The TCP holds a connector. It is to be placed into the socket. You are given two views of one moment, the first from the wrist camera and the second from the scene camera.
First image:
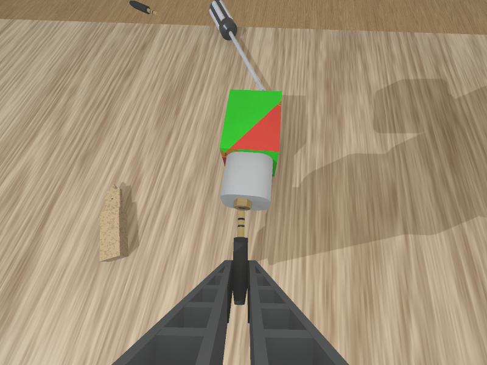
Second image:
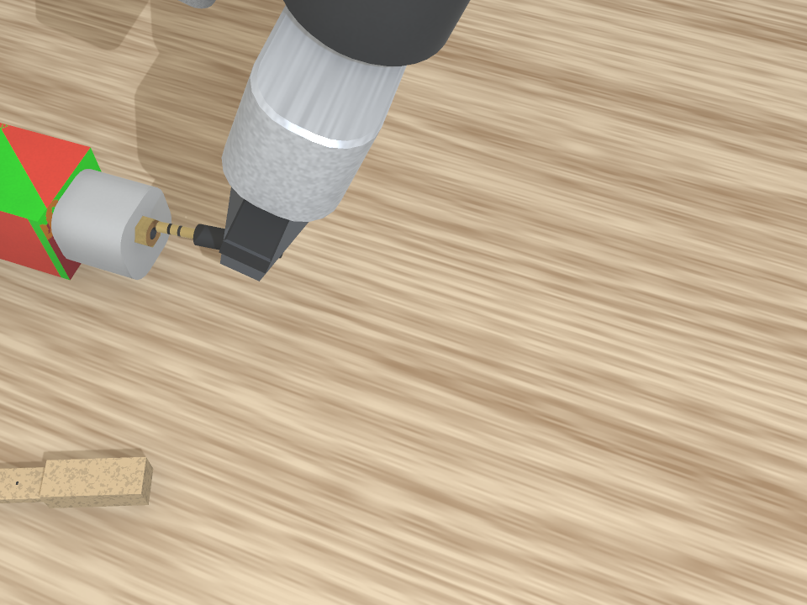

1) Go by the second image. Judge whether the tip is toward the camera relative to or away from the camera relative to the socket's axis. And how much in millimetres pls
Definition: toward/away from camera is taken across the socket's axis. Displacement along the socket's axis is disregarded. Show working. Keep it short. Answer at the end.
The second image: tip at (157, 226), socket at (153, 233)
The first image: tip at (241, 210), socket at (242, 208)
Let g be the gap along the axis, d the offset away from the second image's camera, and s the offset downward in the second image
s ≈ -2.5 mm
In the second image it looks 0.6 mm out along the axis: 0.89 g + 0.46 d = 0.6
In the first image it looks -0.3 mm across the axis (right is positive): 0.6 d - 0.8 s = -0.3
Solving: g = 2.7 mm, d = -3.8 mm
Answer: 3.8 mm toward
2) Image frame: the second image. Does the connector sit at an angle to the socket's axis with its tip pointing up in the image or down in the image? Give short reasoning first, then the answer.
Tip at (157, 226)
20 mm back along its center line: (215, 238)
If it were straight, that would be at (213, 242)
The difference has a component of 4.8 px up in the image
At about 3.16 px/mm, that's 4.8 / 3.16 = 1.5 mm
Its back end leans asin(1.5 / 20) = 4° that way, so its tip points down in the image
Answer: Down
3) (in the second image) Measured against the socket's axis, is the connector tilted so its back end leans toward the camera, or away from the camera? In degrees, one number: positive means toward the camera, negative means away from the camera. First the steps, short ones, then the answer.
Tip at (157, 226)
20 mm back along its center line: (215, 238)
If it were straight, that would be at (213, 242)
The difference has a component of 1.3 px away from the camera
At about 1.33 px/mm, that's 1.3 / 1.33 = 1.0 mm
Its back end leans asin(1.0 / 20) = 3° that way, so its tip points toward the camera
Answer: -3
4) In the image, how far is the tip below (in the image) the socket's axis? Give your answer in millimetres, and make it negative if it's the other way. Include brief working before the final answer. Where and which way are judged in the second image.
Tip at (157, 226), socket at (153, 233)
Gap along the axis ≈ 2.7 mm
Pushed straight in, it lands at (149, 224)
Its miss has a component of 7.7 px up in the image
Scale that way ≈ 3.09 px/mm
Offset = 7.7 / 3.09 = 2.5 mm
Answer: -2.5
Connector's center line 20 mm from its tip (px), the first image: (240, 250)
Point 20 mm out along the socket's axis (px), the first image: (237, 245)
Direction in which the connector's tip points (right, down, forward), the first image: [0.01, -0.92, 0.39]
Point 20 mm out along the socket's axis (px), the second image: (208, 249)
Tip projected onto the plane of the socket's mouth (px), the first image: (241, 205)
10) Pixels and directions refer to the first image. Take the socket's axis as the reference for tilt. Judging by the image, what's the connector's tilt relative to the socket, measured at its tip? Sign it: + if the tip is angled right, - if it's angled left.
-5°
